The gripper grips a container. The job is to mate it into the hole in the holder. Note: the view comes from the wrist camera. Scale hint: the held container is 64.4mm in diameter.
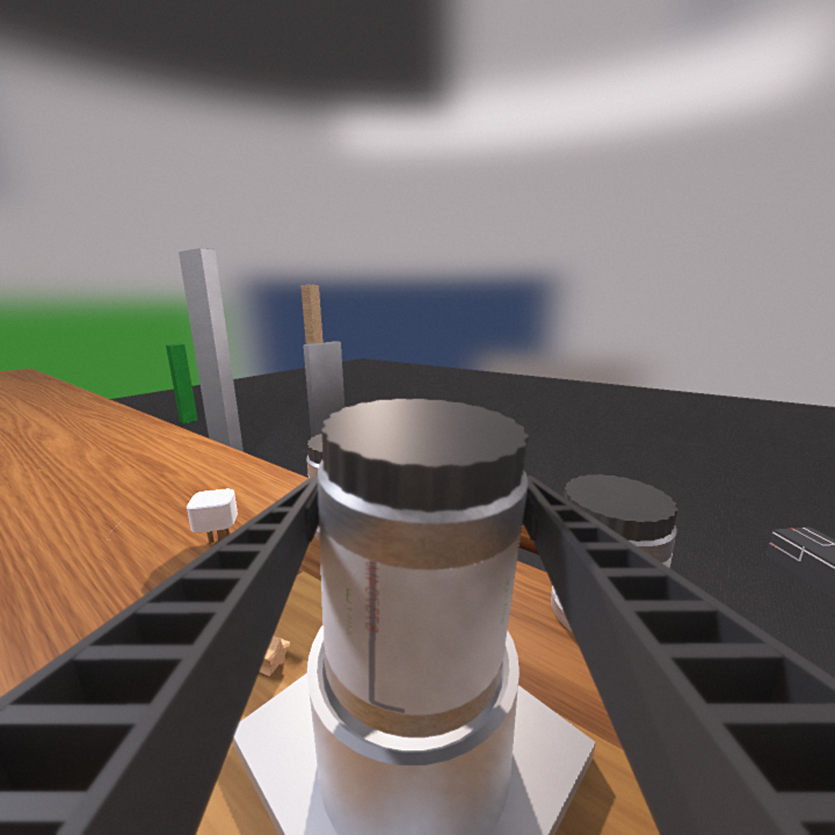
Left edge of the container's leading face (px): (331, 646)
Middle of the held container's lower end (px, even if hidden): (413, 648)

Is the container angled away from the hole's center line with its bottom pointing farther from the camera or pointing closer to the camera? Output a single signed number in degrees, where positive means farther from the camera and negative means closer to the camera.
1
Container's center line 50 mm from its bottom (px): (419, 531)
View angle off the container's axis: 42°
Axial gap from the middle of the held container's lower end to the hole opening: 14.9 mm
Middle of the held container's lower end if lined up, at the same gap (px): (412, 620)

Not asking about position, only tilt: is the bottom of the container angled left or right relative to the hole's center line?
Left

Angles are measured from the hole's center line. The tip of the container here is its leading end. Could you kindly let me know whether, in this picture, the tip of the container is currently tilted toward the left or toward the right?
The tip is tilted toward the left.

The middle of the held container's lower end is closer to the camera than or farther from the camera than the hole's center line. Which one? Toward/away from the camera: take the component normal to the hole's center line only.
Closer
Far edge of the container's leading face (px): (412, 590)
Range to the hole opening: 18.9 cm
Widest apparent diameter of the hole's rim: 182 px
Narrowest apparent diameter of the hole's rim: 157 px
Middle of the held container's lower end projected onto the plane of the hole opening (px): (413, 679)
